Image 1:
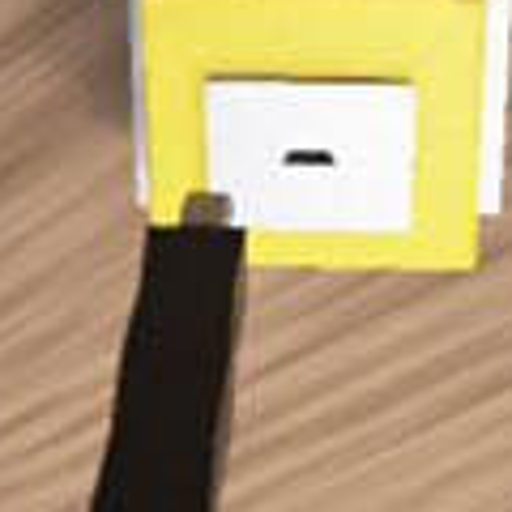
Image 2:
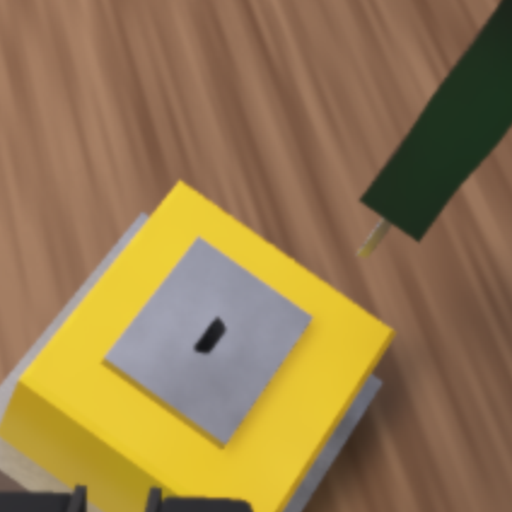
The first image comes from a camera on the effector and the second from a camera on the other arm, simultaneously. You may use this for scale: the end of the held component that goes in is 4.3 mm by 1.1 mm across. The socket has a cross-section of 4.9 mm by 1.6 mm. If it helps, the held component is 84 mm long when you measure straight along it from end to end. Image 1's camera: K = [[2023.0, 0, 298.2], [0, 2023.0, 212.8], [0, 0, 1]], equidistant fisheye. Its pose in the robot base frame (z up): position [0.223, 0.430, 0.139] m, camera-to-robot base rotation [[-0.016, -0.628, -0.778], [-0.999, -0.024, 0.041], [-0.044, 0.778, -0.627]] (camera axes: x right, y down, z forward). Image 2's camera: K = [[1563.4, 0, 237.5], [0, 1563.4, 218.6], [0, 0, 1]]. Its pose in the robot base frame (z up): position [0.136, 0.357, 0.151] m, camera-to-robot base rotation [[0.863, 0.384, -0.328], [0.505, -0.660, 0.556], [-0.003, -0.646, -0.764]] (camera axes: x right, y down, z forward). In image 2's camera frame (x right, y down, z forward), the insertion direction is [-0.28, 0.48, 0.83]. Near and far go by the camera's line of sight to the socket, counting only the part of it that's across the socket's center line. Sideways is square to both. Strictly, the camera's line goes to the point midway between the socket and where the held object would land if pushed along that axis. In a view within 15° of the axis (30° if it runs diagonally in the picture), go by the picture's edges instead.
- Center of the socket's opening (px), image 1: (309, 157)
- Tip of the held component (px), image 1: (208, 196)
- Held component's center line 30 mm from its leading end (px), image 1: (170, 430)
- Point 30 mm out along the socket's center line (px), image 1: (292, 356)
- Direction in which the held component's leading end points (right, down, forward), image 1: [0.05, -0.53, 0.85]
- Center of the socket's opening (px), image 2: (211, 336)
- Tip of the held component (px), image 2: (370, 243)
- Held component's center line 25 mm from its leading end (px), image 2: (480, 97)
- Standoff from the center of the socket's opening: 19.2 mm
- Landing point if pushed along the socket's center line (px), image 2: (305, 330)
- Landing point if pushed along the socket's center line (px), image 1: (227, 81)
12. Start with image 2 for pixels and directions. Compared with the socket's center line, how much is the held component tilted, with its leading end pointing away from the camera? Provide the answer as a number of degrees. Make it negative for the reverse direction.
0
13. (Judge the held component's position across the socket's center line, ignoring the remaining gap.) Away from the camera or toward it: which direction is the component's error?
Away from the camera.
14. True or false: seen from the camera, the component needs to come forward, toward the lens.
True
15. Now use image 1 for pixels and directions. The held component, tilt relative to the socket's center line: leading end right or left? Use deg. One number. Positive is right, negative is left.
0
